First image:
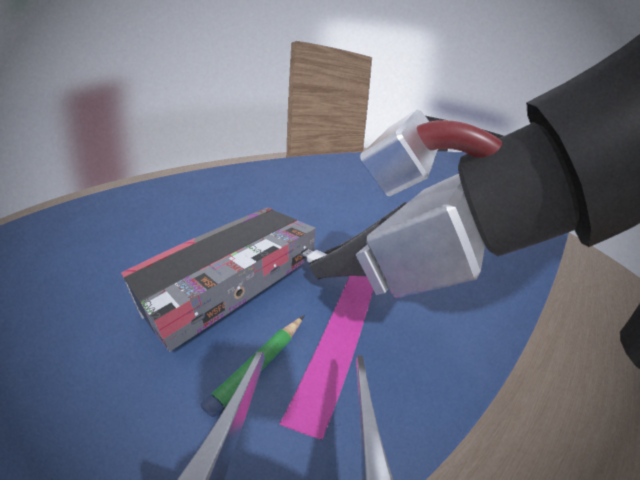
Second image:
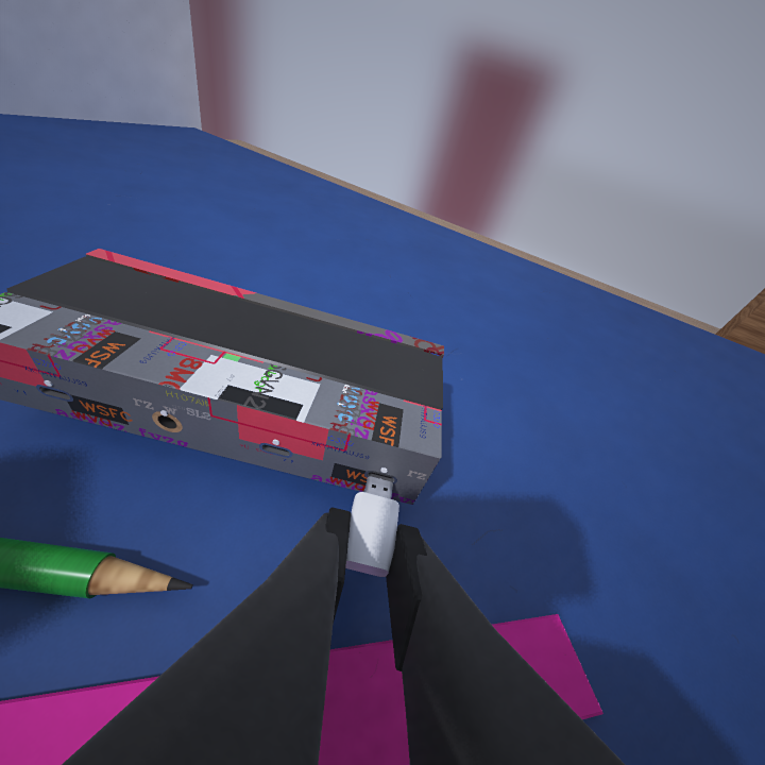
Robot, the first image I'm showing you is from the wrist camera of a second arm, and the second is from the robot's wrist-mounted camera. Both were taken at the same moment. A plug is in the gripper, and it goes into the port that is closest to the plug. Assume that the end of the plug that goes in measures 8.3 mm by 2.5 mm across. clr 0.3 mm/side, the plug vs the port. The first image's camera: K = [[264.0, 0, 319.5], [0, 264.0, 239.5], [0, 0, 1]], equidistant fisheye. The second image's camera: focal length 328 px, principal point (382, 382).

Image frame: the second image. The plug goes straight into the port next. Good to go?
Yes. It's lined up and straight, so slide it straight in.
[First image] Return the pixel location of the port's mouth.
(304, 251)
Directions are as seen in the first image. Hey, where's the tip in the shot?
(305, 252)
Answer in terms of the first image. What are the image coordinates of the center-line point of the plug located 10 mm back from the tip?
(315, 257)
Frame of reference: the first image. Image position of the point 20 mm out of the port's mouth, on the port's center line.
(324, 261)
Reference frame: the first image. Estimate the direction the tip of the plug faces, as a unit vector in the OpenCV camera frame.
[-0.80, -0.35, 0.49]
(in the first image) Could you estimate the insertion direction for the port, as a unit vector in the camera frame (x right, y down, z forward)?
[-0.80, -0.34, 0.49]
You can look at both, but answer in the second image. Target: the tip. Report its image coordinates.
(380, 480)
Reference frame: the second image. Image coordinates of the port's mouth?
(380, 477)
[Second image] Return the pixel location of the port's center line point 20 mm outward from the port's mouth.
(370, 540)
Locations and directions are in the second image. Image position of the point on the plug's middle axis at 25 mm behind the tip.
(366, 564)
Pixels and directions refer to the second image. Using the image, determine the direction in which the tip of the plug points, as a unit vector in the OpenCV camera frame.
[0.14, -0.64, 0.76]
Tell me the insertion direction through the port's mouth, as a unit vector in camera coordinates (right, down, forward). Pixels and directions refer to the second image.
[0.13, -0.63, 0.76]
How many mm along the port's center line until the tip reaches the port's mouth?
1.2 mm
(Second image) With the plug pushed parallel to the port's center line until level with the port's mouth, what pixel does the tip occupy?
(380, 477)
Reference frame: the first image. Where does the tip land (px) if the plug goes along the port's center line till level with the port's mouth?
(304, 251)
